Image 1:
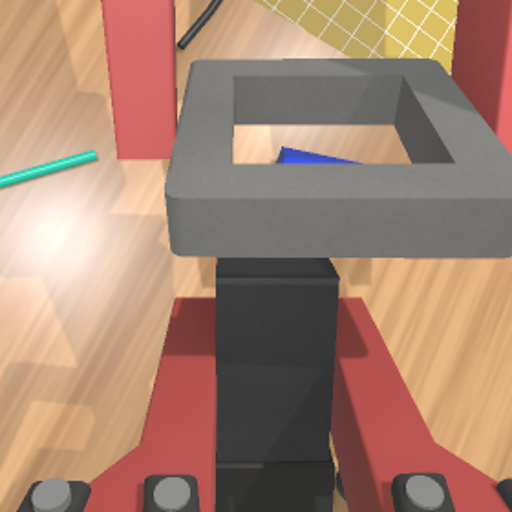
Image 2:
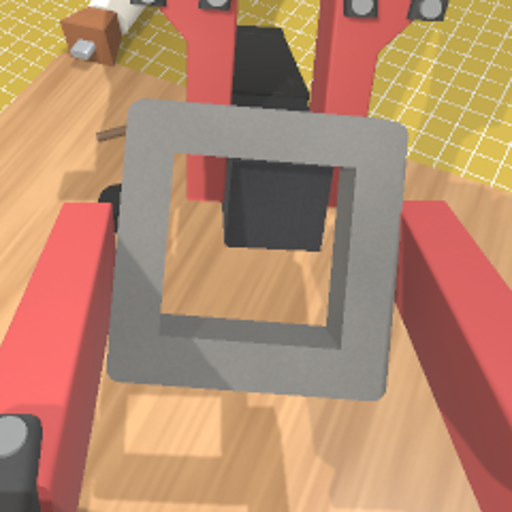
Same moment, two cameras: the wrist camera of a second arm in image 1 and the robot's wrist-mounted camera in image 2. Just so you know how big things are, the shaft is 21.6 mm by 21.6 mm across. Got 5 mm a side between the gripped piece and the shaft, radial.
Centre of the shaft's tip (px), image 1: (272, 256)
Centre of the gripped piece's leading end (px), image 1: (322, 167)
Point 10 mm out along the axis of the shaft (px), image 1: (273, 206)
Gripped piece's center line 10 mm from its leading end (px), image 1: (328, 114)
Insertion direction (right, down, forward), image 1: [0.00, 0.96, 0.27]
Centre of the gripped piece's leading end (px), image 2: (250, 236)
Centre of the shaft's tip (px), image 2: (277, 208)
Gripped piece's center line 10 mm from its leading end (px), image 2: (257, 251)
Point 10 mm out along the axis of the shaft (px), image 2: (283, 235)
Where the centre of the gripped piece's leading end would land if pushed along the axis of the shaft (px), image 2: (243, 186)
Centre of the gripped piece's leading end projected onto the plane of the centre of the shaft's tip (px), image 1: (317, 265)
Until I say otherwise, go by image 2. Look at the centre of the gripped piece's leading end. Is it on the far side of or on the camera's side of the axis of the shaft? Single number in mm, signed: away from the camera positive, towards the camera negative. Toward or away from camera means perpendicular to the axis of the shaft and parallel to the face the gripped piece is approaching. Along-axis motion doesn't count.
-6.9
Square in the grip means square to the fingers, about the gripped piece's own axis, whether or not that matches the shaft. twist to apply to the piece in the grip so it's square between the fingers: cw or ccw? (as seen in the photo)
ccw
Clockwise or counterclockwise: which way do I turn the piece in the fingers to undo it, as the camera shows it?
counterclockwise
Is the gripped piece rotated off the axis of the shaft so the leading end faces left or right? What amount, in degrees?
Left, 6.0 degrees
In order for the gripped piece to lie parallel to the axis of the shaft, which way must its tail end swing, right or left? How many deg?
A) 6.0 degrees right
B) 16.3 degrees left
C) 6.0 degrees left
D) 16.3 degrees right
C
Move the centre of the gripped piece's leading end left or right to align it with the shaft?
Right
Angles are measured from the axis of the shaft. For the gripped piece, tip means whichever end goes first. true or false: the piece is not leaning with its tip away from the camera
false
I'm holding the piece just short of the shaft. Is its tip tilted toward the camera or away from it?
Away from the camera.
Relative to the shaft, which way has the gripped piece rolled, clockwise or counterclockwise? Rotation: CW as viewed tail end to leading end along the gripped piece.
Clockwise
